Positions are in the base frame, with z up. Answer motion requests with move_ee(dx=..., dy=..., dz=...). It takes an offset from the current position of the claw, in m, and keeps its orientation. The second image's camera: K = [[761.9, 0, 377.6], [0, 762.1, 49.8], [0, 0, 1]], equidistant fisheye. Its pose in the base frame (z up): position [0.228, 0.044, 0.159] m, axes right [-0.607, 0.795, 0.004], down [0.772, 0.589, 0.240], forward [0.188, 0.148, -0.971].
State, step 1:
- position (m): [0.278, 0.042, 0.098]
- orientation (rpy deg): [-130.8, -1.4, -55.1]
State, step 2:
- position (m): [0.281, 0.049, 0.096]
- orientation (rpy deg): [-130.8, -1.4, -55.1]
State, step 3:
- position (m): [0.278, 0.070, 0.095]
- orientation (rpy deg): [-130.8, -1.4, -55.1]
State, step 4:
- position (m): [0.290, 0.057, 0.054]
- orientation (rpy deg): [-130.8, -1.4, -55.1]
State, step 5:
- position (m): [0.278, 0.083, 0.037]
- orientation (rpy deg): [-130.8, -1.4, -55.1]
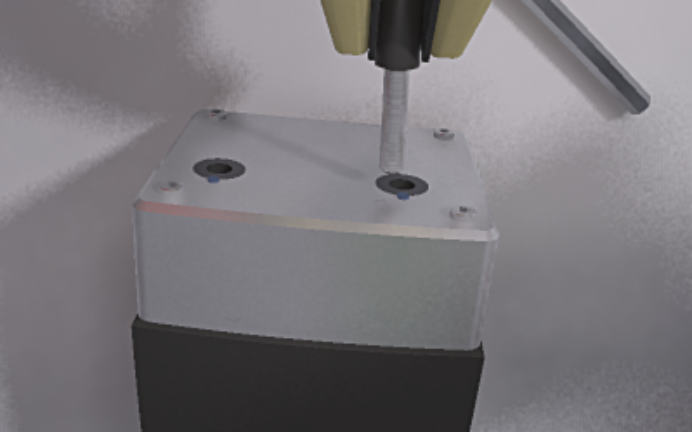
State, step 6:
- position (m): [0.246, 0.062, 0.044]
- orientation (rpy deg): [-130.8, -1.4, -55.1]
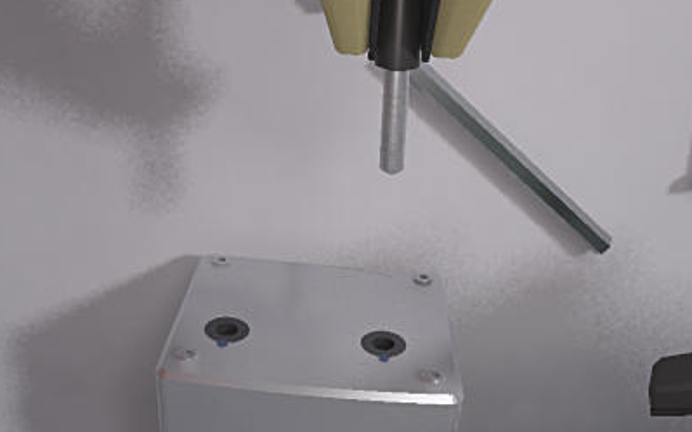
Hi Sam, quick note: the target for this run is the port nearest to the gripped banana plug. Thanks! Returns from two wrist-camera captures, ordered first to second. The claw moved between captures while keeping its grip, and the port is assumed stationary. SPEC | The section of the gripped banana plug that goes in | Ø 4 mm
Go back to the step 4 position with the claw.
move_ee(dx=0.044, dy=-0.005, dz=0.010)

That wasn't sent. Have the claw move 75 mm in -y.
move_ee(dx=0.000, dy=-0.075, dz=0.000)
